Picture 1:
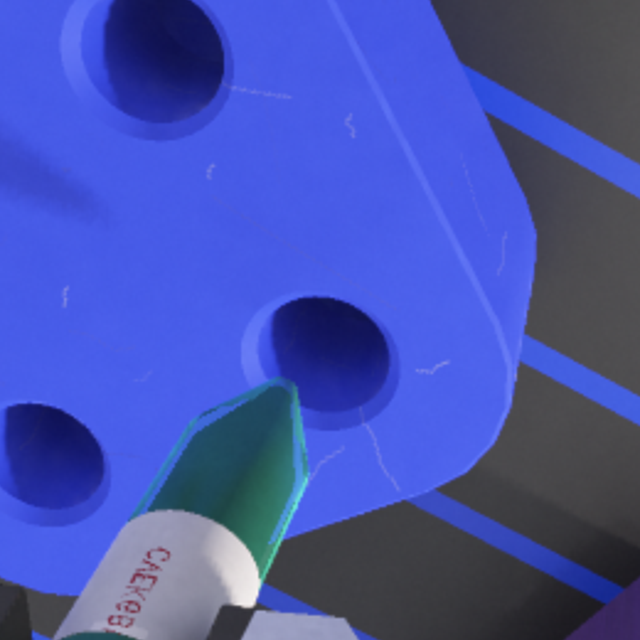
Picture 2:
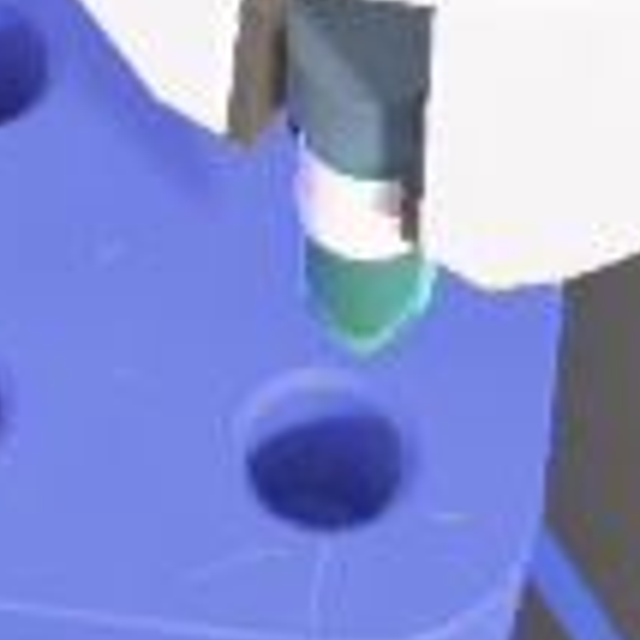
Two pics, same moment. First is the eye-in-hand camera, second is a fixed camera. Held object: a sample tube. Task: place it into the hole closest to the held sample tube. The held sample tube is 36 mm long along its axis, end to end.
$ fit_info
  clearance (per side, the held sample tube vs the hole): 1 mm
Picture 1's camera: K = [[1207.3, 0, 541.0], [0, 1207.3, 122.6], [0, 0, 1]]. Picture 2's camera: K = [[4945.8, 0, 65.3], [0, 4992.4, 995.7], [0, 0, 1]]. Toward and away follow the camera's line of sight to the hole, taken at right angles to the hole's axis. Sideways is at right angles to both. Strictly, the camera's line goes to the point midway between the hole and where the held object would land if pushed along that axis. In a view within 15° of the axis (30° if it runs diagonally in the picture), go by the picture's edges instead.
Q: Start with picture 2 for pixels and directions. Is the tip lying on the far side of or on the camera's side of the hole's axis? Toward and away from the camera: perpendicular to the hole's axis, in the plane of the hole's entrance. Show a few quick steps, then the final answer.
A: Picture 2: tip at [360, 339], hole at [325, 450]
Picture 1: tip at [282, 389], hole at [320, 362]
Let g be the gap along the axis, d the offset away from picture 2's camera, and s the offset to the right in picture 2
s ≈ 1.0 mm
In picture 2 it looks 7.3 mm out along the axis: 0.5 g + 0.87 d = 7.3
In picture 1 it looks 2.7 mm out along the axis: 0.57 g - 0.57 d - 0.59 s = 2.7
Solving: g = 9.0 mm, d = 3.2 mm
So: far side

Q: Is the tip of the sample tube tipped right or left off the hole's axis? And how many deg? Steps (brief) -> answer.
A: Tip at [360, 339]
30 mm back along its center line: [374, 83]
If it were straight, that would be at [406, 77]
The difference has a component of 30.7 px left
At about 16.88 px/mm, that's 30.7 / 16.88 = 1.8 mm
Its back end leans asin(1.8 / 30) = 3° that way, so its tip points right
So: 3° right

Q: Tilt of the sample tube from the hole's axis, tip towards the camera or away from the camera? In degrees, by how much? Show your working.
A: If it were straight, the sample tube would be seen about 31° from end-on
It's seen about 30° from end-on
Its back end leans 31 - 30 = 1° towards the camera, so its tip points away from the camera
So: 1° away

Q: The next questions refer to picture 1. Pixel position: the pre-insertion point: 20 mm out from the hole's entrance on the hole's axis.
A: [242, 532]

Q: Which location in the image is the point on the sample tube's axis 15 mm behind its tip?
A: [202, 539]

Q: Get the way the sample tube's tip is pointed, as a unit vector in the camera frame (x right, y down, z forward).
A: [0.12, -0.40, 0.91]

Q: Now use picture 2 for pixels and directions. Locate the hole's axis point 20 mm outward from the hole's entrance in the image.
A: [352, 291]

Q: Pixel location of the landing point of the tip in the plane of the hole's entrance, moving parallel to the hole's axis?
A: [347, 410]

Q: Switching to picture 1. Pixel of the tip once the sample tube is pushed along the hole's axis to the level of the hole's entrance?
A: [314, 324]

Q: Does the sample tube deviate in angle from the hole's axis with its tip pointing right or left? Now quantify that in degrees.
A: 1° right
